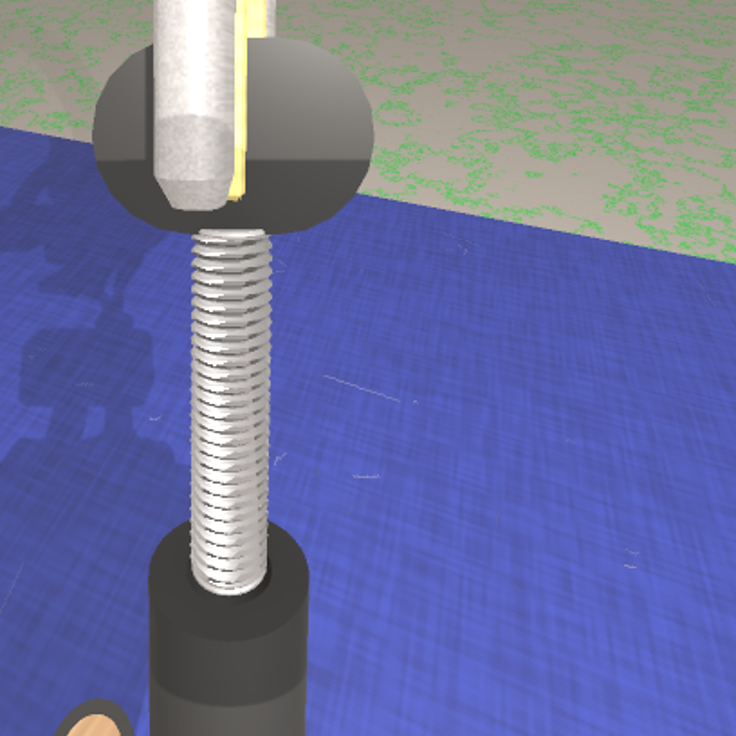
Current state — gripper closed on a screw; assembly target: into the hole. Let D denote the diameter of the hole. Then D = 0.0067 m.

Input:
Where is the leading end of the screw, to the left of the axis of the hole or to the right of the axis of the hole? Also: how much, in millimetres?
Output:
0.0 mm
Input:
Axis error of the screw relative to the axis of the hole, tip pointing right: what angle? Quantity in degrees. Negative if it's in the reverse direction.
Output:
0
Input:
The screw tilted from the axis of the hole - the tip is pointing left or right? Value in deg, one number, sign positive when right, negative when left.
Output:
0
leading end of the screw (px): (228, 565)
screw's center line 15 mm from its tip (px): (230, 381)
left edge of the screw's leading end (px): (191, 565)
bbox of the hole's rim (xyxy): [185, 535, 272, 604]
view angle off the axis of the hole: 49°
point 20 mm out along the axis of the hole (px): (231, 318)
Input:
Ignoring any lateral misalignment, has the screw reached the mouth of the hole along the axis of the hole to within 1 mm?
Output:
yes
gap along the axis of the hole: 0.2 mm
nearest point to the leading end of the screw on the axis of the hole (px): (228, 565)
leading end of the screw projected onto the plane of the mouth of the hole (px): (228, 567)
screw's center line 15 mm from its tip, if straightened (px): (230, 381)
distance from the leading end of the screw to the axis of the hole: 0.0 mm
